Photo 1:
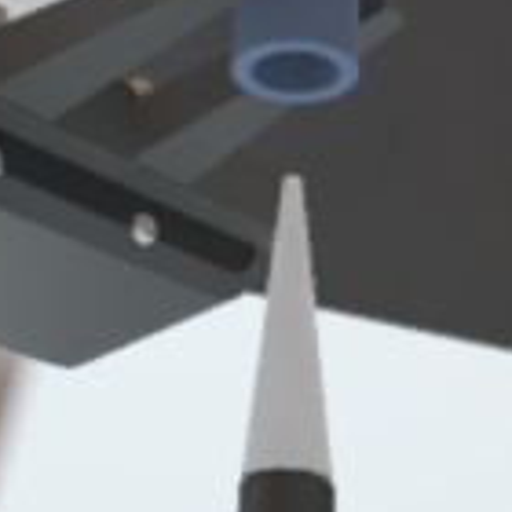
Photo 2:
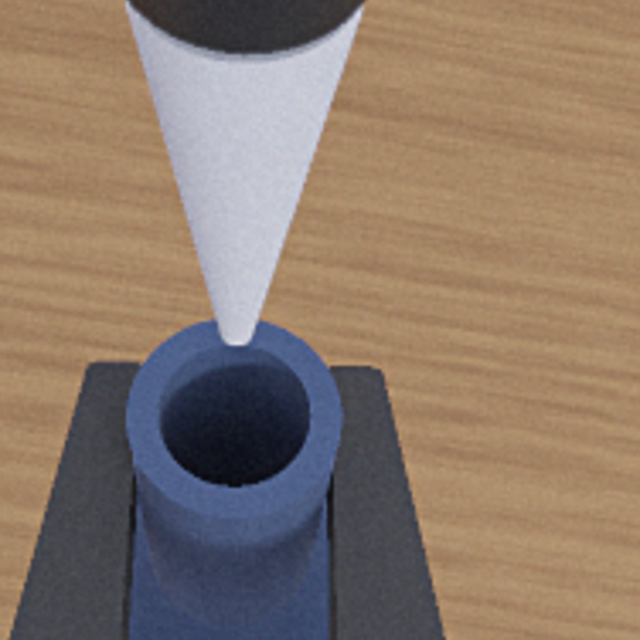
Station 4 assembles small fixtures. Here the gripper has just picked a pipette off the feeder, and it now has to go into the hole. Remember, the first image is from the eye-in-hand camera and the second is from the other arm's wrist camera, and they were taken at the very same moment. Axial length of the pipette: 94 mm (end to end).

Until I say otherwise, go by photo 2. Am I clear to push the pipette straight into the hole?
Yes. It's lined up and straight, so slide it straight in.
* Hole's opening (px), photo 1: (294, 72)
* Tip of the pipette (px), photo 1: (292, 179)
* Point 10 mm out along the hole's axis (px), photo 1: (293, 134)
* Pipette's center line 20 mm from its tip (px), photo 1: (290, 317)
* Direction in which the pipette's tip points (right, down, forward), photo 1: [0.06, -0.86, 0.50]
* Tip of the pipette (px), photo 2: (236, 331)
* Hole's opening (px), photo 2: (234, 414)
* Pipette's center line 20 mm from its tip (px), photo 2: (239, 193)
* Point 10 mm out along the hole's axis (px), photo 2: (235, 368)
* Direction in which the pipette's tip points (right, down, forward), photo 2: [-0.04, 0.44, 0.90]
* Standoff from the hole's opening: 17 mm
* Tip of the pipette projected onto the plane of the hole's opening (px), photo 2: (234, 414)
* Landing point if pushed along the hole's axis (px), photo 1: (294, 72)
